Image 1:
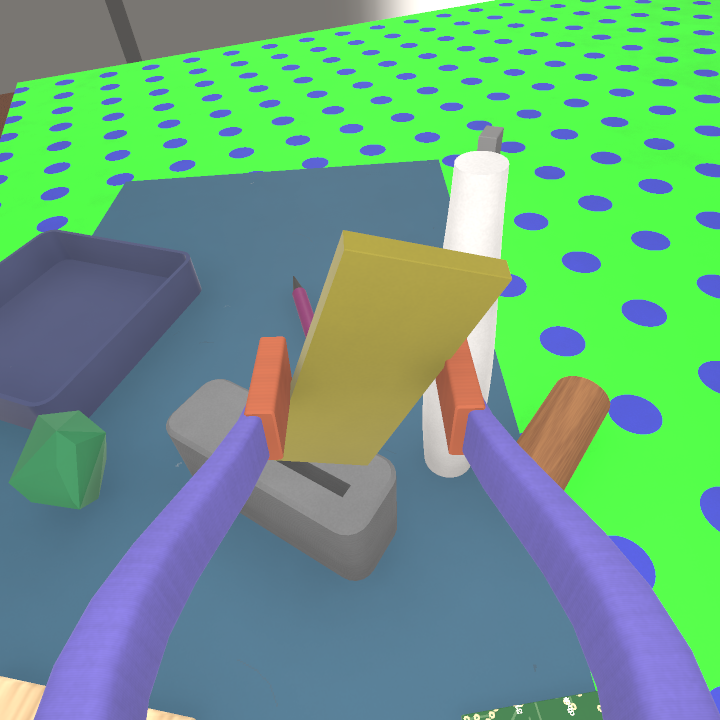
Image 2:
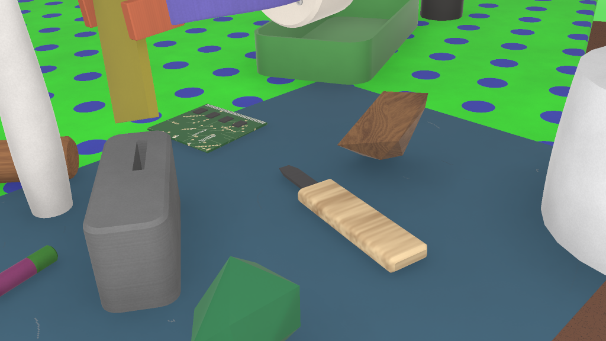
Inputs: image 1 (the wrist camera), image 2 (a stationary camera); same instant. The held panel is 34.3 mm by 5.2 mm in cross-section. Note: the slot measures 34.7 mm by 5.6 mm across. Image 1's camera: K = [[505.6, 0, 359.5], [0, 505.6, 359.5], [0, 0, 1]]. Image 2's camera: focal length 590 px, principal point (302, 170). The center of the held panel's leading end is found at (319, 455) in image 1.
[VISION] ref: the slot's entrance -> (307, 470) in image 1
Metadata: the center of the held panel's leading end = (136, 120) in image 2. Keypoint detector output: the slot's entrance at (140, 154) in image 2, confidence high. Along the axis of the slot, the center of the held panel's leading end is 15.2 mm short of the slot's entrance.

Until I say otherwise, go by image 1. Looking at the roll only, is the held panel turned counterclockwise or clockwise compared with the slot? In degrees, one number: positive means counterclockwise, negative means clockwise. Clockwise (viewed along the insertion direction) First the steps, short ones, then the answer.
Across its tip, its midline runs from (268, 452) to (367, 458)
Matched to the slot, that would run from (279, 425) to (359, 486)
So it's rolled about 37° counterclockwise
=> 37

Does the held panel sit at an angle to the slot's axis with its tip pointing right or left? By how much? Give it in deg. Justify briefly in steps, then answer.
Tip at (319, 455)
50 mm back along its center line: (360, 381)
If it were straight, that would be at (297, 353)
The difference has a component of 53.8 px right
At about 3.73 px/mm, that's 53.8 / 3.73 = 14.4 mm
Its top leans asin(14.4 / 50) = 17° that way, so its tip points left
=> 17° left

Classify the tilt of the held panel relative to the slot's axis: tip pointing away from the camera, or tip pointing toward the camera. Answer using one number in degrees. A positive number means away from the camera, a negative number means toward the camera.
14

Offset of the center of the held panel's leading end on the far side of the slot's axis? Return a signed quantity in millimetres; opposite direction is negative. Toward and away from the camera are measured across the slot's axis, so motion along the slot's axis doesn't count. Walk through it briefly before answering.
Image 1: tip at (319, 455), slot at (307, 470)
Image 2: tip at (136, 120), slot at (140, 154)
Let g be the gap along the axis, d the offset away from image 1's camera, and s the offset to the right in image 1
s ≈ 5.1 mm
In image 1 it looks 3.5 mm out along the axis: 0.54 g + 0.84 d - 0.02 s = 3.5
In image 2 it looks 16.9 mm out along the axis: 0.91 g - 0.27 d + 0.32 s = 16.9
Solving: g = 15.2 mm, d = -5.5 mm
=> -5.5

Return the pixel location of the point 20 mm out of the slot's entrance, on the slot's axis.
(299, 438)

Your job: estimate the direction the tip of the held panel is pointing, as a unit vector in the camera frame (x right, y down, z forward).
[-0.28, 0.54, 0.79]

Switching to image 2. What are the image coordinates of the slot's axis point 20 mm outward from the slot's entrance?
(133, 117)

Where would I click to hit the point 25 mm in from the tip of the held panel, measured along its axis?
(127, 69)

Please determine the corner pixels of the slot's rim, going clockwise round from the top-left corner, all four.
(136, 140), (147, 139), (144, 169), (132, 170)

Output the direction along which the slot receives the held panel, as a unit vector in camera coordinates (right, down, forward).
[0.03, 0.88, 0.47]

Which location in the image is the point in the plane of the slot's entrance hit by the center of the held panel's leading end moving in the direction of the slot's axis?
(141, 147)

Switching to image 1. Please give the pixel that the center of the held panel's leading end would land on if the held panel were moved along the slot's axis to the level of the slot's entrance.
(324, 479)
